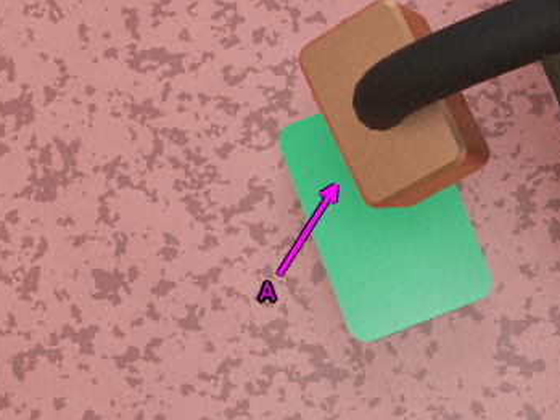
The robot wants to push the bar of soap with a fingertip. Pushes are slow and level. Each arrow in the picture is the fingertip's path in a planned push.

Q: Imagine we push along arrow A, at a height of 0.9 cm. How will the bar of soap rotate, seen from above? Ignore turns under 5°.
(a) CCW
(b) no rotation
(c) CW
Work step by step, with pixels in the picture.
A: The push goes from [279, 273] to [334, 186].
In the picture, it goes mostly up.
The center of mass is at [385, 215].
The push's line passes left of the center of mass.
Pushing up, left of the center of mass, turns it clockwise.
Answer: c
